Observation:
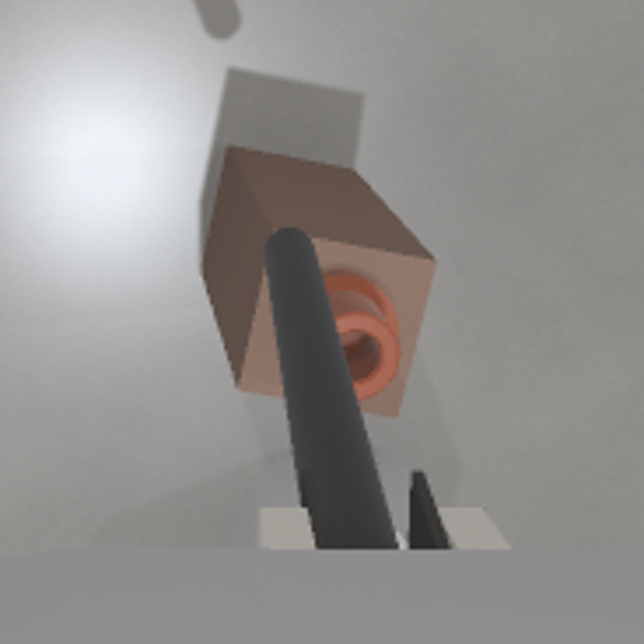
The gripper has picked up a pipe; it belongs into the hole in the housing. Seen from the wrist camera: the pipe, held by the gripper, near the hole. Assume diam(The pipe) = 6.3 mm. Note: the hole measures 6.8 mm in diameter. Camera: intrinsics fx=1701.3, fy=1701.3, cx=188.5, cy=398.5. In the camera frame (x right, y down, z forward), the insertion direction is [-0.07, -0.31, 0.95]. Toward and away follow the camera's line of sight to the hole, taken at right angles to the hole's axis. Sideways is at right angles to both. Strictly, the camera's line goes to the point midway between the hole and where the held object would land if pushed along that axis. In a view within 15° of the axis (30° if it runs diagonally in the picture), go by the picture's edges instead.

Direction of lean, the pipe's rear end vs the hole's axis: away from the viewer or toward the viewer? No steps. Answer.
toward
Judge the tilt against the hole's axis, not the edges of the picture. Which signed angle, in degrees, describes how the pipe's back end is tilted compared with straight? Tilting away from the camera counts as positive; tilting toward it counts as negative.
-2°
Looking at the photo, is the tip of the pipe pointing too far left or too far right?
It's pointing too far right.
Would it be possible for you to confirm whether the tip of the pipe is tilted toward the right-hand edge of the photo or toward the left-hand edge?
It is tilted toward the right-hand edge.
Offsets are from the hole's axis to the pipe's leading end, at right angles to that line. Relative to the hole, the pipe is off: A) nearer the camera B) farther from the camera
A
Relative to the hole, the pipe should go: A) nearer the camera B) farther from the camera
B
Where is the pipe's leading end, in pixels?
(289, 252)
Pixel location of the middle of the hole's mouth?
(354, 357)
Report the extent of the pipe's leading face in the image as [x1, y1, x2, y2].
[263, 227, 314, 277]
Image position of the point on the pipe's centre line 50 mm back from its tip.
(313, 368)
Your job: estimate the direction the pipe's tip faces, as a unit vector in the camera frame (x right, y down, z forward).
[0.01, -0.30, 0.95]
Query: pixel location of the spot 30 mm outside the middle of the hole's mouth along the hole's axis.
(396, 431)
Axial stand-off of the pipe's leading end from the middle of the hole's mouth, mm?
9 mm
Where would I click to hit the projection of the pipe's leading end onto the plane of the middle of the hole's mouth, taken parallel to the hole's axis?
(280, 236)
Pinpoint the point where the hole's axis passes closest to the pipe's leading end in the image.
(366, 379)
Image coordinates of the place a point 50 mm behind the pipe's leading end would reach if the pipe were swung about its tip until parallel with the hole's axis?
(354, 370)
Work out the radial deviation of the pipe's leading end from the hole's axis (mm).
19 mm
